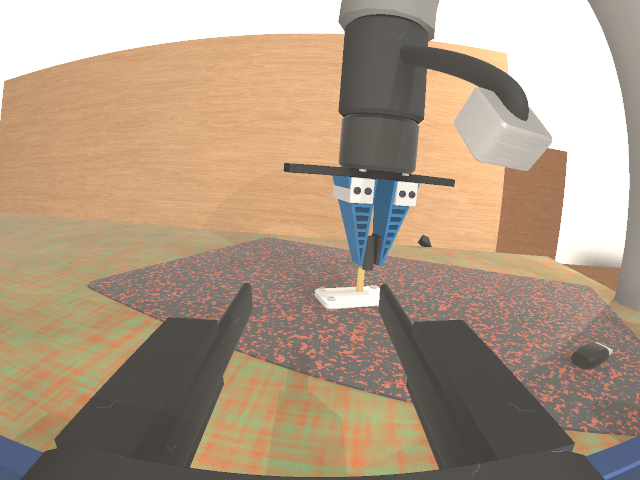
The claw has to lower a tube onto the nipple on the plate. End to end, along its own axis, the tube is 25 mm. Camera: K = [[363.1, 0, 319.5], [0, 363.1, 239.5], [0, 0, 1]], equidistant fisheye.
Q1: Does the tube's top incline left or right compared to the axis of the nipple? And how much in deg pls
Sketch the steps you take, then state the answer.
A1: Bottom at (367, 269)
20 mm back along its center line: (368, 243)
If it were straight, that would be at (370, 243)
The difference has a component of 1.2 px left
At about 1.34 px/mm, that's 1.2 / 1.34 = 0.9 mm
Its top leans asin(0.9 / 20) = 3° that way, so its bottom points right
Answer: 3° left

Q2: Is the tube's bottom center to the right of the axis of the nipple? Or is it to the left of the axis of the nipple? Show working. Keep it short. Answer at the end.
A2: Bottom at (367, 269), nipple at (361, 267)
Gap along the axis ≈ 1.0 mm
Pushed straight on, it lands at (367, 270)
Its miss has a component of 6.2 px right
Scale that way ≈ 1.3 px/mm
Offset = 6.2 / 1.3 = 4.8 mm
Answer: right

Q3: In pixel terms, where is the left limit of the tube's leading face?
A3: (362, 269)

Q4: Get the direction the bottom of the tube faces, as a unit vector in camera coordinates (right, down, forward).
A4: [-0.02, 0.99, 0.14]

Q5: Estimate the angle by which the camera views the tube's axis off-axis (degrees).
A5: 77

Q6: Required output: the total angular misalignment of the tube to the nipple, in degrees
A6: 3
